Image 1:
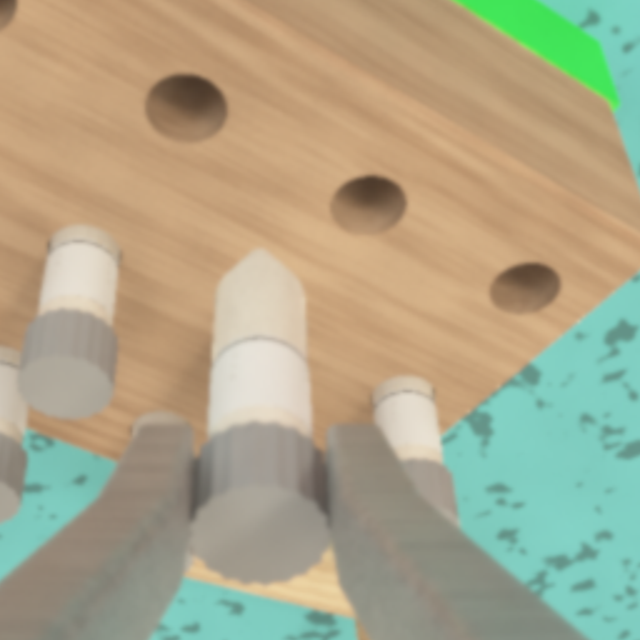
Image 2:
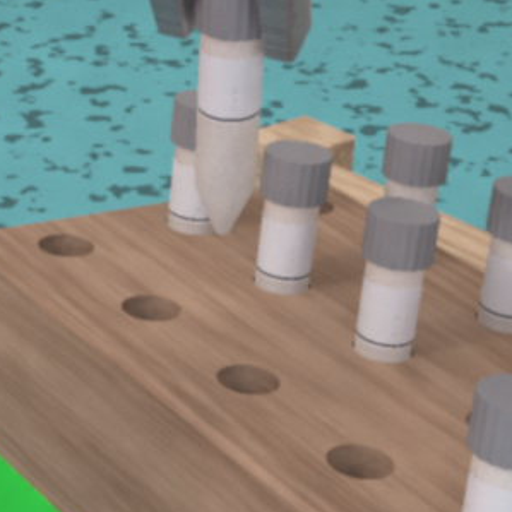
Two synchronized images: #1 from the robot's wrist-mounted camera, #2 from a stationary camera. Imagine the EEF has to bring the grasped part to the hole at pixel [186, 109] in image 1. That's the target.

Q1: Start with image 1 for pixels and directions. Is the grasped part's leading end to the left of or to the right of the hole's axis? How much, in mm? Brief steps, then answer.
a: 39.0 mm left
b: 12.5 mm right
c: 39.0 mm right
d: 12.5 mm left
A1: Leading end at x=260, y=257, hole at x=186, y=109
Gap along the axis ≈ 29.9 mm
Pushed straight in, it lands at x=259, y=141
Its miss has a component of 73.5 px to the right
Scale that way ≈ 5.86 px/mm
Offset = 73.5 / 5.86 = 12.5 mm
Answer: b

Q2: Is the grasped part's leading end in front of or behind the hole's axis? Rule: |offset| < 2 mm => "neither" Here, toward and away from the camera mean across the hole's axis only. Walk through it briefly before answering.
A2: Image 1: leading end at x=260, y=257, hole at x=186, y=109
Image 2: leading end at x=222, y=230, hole at x=248, y=379
Let g be the gap along the axis, d the offset away from image 1's camera, and s the offset to the right in image 1
s ≈ 12.5 mm
In image 1 it looks 21.4 mm out along the axis: 0.57 g + 0.82 d - 0.04 s = 21.4
In image 2 it looks 31.1 mm out along the axis: 0.89 g + 0.42 d + 0.15 s = 31.1
Solving: g = 30.1 mm, d = 5.8 mm
Answer: Behind

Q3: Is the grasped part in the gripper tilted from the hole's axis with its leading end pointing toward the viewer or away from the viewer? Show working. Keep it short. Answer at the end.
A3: Leading end at x=260, y=257
50 mm back along its center line: x=260, y=471
If it were straight, that would be at x=262, y=520
The difference has a component of 43.8 px toward the viewer
At about 4.76 px/mm, that's 43.8 / 4.76 = 9.2 mm
Its rear end leans asin(9.2 / 50) = 11° that way, so its leading end points away from the viewer
Answer: Away
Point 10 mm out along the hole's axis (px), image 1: x=184, y=145
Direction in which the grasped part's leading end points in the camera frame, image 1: [0.00, -0.62, 0.78]
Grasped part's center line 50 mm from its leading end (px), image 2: x=233, y=23
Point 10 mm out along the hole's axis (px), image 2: x=253, y=338
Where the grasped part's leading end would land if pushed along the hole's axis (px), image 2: x=207, y=353

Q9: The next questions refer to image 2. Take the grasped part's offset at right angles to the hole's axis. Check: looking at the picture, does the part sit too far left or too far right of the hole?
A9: Too far left

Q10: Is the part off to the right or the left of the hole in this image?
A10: The left

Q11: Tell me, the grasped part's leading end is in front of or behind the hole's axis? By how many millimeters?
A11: Behind, 10.1 mm
